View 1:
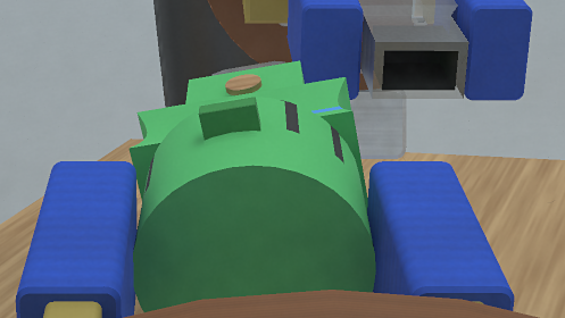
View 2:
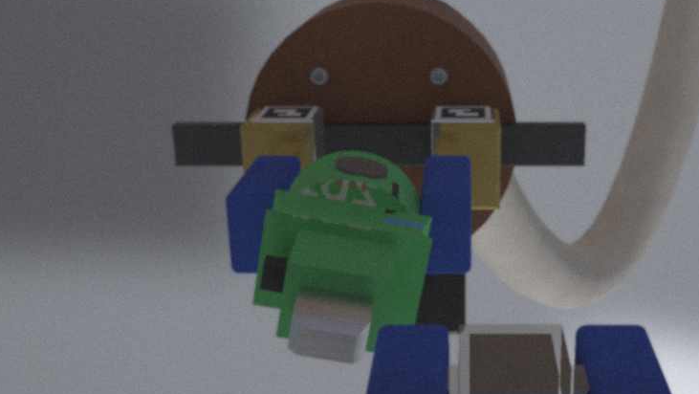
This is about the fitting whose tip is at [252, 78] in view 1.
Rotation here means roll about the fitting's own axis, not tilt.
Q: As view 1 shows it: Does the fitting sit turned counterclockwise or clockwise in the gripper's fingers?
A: counterclockwise
